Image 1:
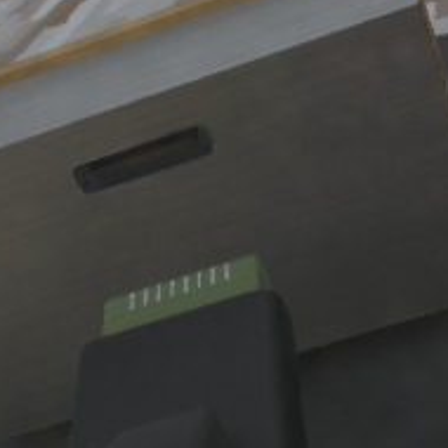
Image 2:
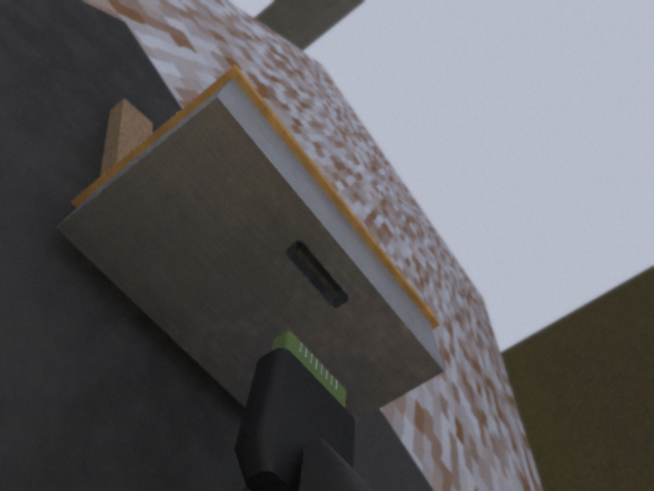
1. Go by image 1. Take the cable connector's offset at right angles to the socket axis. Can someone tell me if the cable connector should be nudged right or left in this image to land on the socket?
It should be nudged left.
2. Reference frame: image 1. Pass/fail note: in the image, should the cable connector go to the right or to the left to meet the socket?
To the left
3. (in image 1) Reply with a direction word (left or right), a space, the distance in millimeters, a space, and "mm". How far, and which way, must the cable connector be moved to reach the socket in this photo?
left 9.8 mm
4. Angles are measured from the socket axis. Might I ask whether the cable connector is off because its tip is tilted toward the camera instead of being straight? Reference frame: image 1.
Yes
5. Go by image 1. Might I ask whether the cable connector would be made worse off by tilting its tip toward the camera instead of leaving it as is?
Yes
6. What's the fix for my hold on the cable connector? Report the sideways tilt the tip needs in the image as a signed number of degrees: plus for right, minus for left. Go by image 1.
3°
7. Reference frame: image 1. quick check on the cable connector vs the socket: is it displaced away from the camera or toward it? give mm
away from the camera, 3.2 mm
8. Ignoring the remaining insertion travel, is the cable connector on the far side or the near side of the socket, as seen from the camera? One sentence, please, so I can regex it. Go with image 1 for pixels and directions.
It is on the far side.
